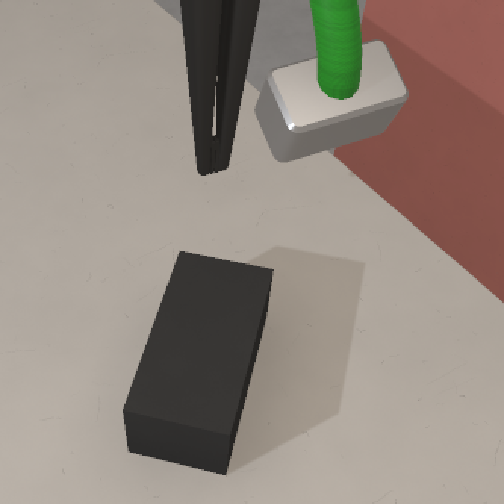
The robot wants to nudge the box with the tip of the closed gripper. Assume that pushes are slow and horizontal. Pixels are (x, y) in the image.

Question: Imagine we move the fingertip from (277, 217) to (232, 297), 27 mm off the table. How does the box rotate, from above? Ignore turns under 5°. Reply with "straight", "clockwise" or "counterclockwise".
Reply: straight
